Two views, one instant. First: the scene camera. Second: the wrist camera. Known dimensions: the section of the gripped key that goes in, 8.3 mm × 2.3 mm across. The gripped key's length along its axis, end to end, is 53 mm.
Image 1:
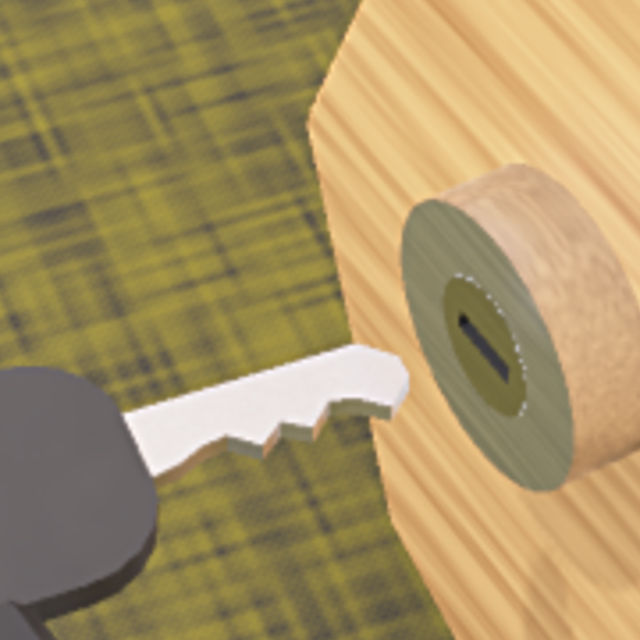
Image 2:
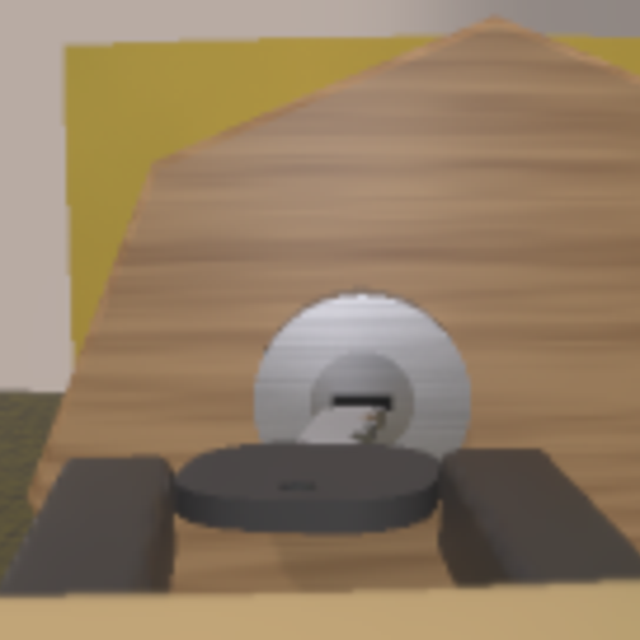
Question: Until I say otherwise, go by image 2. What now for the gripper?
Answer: Tilt the gripped key's rear end 8.0° right, pivoting on its tip. Shift the gripped key 0.1 cm right. Then guide it straight in.

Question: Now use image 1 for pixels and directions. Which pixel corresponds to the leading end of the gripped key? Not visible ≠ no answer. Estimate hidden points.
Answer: (403, 373)

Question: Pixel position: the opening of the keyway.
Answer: (484, 346)

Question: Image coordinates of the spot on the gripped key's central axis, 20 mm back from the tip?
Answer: (202, 435)

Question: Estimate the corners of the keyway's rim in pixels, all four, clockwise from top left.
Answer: (460, 308), (510, 367), (508, 385), (459, 326)

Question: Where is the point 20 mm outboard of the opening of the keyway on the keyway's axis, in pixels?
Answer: (300, 429)

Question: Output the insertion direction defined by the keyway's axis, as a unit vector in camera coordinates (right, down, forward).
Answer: [0.87, -0.37, 0.33]

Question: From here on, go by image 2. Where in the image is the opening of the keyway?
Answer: (362, 403)

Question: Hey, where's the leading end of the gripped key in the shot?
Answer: (356, 414)

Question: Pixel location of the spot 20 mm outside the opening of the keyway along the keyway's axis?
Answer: (366, 433)

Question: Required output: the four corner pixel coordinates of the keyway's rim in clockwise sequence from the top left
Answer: (331, 394), (393, 393), (393, 411), (331, 412)

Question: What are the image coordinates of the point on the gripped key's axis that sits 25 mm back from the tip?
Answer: (329, 454)

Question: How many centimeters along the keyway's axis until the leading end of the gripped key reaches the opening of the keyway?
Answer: 0.8 cm

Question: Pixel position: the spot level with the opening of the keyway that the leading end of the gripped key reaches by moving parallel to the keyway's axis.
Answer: (355, 402)

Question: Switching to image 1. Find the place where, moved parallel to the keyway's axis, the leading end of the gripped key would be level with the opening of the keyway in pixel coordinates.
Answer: (478, 339)

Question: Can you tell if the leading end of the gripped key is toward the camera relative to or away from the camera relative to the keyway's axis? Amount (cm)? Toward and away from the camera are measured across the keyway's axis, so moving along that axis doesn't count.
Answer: 0.0 cm
